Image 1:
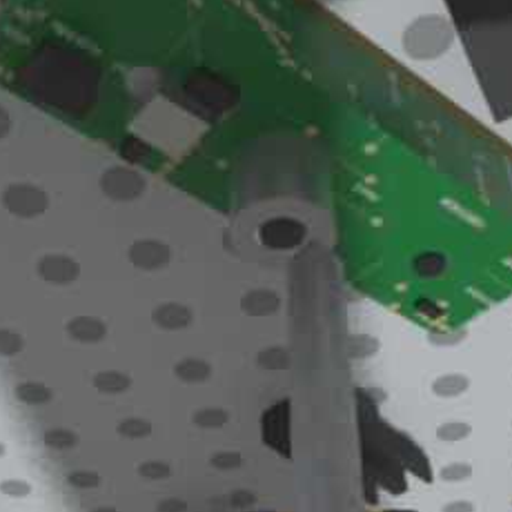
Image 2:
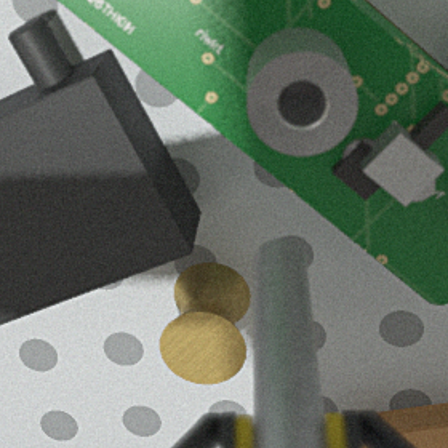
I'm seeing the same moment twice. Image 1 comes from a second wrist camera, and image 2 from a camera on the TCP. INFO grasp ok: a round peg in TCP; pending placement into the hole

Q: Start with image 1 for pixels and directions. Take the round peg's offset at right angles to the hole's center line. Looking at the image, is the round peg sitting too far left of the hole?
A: No
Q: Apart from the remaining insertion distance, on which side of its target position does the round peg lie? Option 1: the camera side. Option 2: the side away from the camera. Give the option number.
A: 1
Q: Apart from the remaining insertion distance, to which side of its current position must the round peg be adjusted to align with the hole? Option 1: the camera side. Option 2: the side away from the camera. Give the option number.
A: 2
